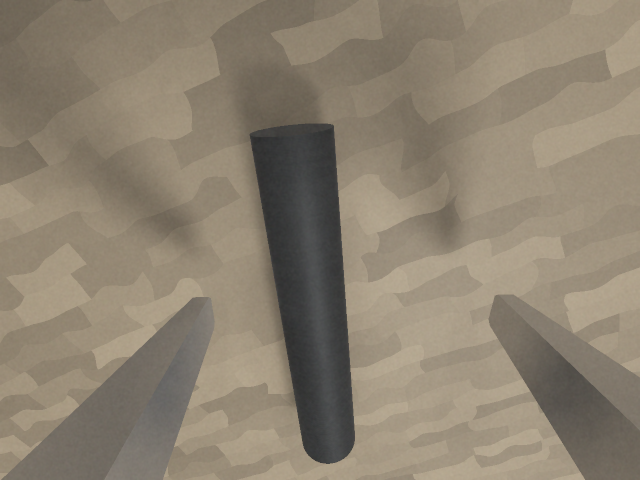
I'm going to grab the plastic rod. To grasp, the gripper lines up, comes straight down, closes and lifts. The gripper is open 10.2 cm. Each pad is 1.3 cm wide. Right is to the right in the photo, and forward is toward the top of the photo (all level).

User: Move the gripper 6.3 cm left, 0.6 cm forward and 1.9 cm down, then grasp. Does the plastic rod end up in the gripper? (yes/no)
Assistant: no

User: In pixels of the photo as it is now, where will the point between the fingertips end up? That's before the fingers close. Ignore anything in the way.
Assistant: (192, 270)

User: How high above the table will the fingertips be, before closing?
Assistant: 0.8 cm
